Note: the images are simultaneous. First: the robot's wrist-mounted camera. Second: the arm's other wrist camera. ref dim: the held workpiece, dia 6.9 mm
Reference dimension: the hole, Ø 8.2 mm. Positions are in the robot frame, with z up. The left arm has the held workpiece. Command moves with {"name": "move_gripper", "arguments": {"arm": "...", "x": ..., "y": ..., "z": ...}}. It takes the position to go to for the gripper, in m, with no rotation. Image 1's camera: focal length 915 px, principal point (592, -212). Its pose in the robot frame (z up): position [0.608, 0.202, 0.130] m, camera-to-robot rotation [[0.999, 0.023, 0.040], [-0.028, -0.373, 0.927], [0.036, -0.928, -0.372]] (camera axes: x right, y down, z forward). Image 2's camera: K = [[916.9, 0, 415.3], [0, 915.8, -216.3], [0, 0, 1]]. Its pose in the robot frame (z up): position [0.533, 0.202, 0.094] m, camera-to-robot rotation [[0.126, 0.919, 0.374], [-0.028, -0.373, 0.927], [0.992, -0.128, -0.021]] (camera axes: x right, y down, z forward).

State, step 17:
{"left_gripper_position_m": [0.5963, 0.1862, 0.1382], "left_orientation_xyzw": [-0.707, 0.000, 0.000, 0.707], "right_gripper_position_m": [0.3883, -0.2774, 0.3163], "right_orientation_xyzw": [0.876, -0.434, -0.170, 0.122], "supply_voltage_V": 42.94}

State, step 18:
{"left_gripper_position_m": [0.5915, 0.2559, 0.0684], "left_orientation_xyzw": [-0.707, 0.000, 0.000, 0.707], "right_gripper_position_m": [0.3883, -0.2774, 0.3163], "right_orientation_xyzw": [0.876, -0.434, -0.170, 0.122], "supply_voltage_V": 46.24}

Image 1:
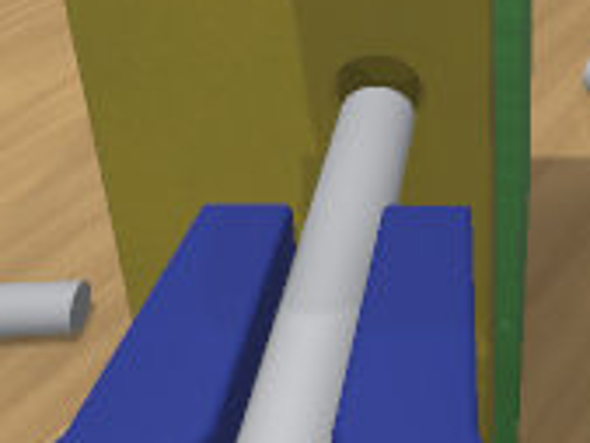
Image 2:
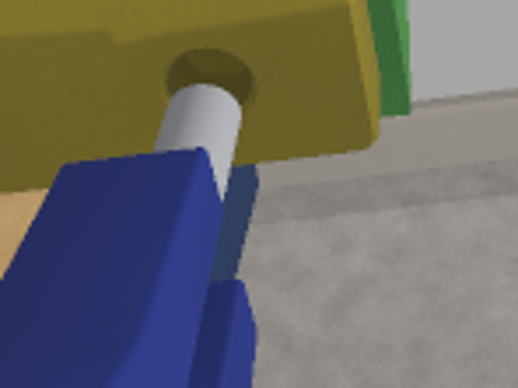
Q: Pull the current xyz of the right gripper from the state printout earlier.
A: [0.3883, -0.2774, 0.3163]
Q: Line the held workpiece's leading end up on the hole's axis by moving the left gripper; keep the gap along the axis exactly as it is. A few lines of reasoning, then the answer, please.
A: Now at [0.5915, 0.2559, 0.0684]
Move by [-0.0006, 0.0000, 0.0000]
x: 0.5915 - 0.0006 = 0.5909
y: 0.2559 + 0.0000 = 0.2559
z: 0.0684 + 0.0000 = 0.0684
So: {"name": "move_gripper", "arguments": {"arm": "left", "x": 0.5909, "y": 0.2559, "z": 0.0684}}
